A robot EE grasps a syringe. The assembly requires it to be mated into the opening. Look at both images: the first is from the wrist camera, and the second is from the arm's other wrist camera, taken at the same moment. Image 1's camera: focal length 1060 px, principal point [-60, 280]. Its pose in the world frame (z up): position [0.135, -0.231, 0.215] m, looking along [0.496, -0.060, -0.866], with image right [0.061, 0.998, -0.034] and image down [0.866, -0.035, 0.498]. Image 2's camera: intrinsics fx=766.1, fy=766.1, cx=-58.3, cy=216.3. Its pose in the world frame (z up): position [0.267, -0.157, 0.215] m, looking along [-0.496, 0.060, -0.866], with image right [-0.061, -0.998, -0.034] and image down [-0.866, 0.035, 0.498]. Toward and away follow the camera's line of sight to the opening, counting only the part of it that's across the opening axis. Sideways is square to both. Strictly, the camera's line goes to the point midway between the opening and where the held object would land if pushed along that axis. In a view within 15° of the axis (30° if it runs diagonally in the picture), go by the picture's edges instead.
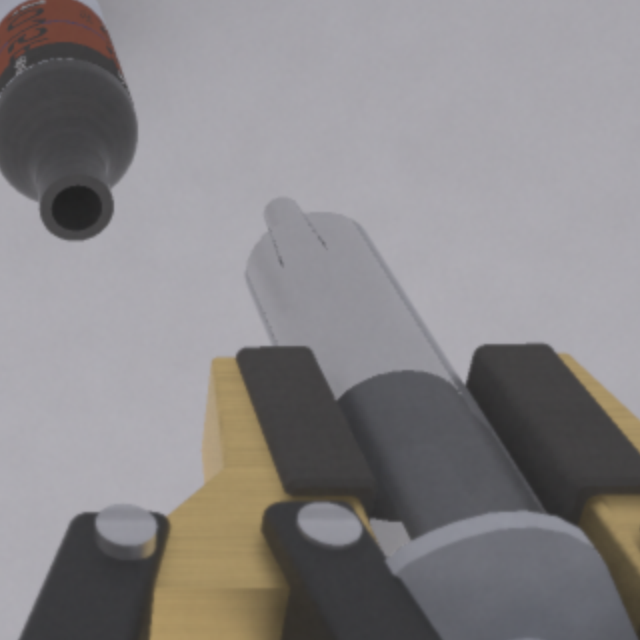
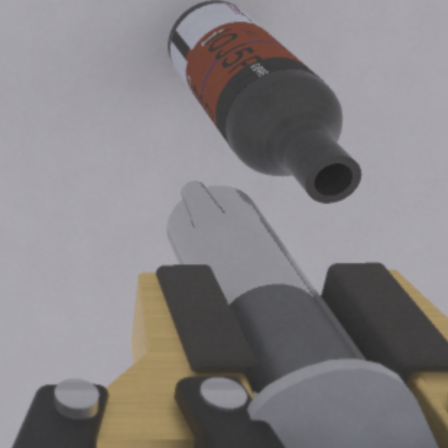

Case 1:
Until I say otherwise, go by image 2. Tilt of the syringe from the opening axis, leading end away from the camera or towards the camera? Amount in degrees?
Away, 2.8°
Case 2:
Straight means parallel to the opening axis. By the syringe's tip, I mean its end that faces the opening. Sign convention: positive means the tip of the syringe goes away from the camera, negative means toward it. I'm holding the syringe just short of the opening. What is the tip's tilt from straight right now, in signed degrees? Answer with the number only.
2.8
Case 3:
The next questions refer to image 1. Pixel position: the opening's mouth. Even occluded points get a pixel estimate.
[76, 208]
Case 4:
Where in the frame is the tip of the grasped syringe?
[280, 212]
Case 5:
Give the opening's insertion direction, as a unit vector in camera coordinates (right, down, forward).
[0.03, -0.50, 0.87]
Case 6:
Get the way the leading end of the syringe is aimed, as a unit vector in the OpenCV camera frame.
[0.02, -0.54, 0.84]
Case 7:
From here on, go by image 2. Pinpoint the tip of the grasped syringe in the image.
[193, 192]
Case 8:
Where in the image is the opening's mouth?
[333, 179]
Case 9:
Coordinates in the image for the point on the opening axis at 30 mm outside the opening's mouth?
[413, 270]
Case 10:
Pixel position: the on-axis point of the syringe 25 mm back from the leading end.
[231, 260]
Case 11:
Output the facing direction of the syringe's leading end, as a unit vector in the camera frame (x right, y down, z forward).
[0.05, -0.45, 0.89]
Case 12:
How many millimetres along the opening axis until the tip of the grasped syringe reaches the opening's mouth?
3.1 mm
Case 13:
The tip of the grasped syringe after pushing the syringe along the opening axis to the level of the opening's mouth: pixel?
[189, 184]
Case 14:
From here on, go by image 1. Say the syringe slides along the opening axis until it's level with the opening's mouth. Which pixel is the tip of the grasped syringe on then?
[275, 201]
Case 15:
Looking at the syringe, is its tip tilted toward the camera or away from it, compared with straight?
toward
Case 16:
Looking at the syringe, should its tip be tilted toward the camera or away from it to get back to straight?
away
